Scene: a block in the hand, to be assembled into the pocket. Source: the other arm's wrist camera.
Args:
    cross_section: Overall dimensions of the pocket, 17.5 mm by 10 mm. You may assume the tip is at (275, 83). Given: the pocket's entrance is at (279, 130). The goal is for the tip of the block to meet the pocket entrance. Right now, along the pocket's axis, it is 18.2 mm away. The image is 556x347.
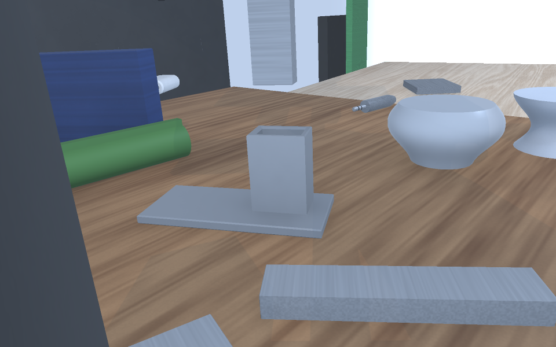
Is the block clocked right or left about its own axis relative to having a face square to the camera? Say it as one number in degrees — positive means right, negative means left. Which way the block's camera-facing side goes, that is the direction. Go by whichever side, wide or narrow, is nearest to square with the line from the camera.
-16
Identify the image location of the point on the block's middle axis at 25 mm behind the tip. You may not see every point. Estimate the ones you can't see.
(271, 11)
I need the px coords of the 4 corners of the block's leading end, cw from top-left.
(252, 85), (259, 82), (297, 81), (292, 85)
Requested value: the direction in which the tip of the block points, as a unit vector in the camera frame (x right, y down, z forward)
[0.05, 0.94, 0.35]
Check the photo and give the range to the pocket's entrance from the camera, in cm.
16.3 cm
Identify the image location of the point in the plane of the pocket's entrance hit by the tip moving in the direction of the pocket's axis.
(277, 130)
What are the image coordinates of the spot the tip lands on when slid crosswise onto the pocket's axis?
(277, 83)
